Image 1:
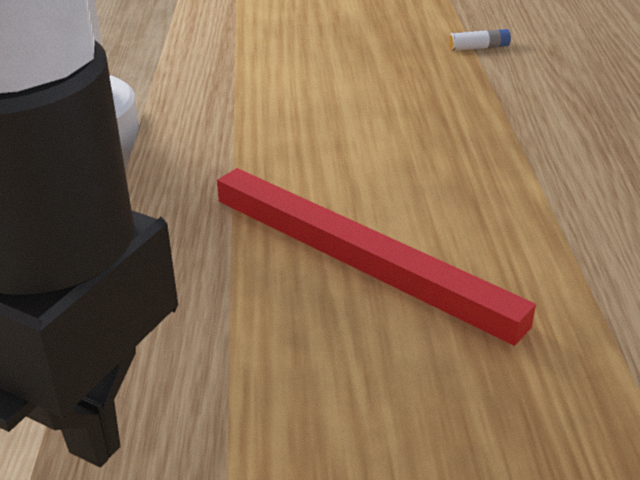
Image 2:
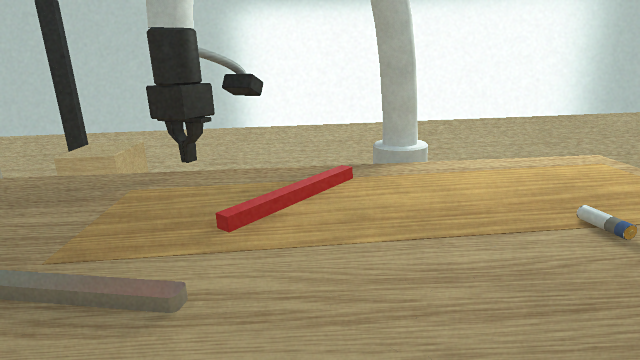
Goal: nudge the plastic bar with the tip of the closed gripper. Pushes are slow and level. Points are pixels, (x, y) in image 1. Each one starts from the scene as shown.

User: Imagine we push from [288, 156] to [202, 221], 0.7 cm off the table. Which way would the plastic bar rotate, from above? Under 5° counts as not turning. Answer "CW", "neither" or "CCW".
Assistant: CCW

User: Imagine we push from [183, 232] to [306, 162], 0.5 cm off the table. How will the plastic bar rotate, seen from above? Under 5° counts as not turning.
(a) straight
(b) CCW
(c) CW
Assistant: c

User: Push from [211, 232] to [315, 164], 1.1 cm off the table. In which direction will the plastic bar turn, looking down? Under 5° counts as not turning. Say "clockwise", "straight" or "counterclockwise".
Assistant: clockwise
